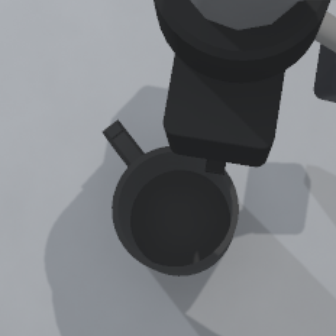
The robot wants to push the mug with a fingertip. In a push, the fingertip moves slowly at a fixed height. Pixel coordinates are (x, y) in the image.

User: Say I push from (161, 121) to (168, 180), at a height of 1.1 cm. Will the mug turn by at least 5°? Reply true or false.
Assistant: false
